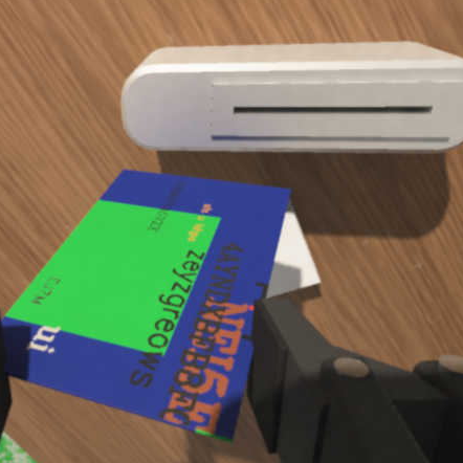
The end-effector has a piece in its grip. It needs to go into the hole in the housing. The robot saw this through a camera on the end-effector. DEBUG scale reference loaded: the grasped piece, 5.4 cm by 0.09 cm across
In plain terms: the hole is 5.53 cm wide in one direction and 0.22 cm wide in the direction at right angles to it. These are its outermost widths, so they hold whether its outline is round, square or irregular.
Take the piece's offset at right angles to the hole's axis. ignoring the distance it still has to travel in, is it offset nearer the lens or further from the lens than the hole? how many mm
further from the lens, 8 mm
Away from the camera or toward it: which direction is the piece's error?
Away from the camera.
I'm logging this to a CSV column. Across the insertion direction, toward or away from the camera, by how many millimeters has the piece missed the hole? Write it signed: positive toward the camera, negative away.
-8
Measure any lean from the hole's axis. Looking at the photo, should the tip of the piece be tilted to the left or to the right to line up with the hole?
To the left.
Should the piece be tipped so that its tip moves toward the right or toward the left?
Its tip should move toward the left.
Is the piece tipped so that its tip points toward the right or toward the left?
Its tip points toward the right.
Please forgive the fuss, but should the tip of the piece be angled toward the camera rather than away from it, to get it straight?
No
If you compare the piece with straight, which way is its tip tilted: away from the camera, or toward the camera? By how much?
Toward the camera, 4 degrees
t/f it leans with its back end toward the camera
false
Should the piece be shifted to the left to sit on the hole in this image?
No
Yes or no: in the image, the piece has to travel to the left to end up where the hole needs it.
No
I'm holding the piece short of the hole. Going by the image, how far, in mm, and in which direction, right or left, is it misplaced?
41 mm, left
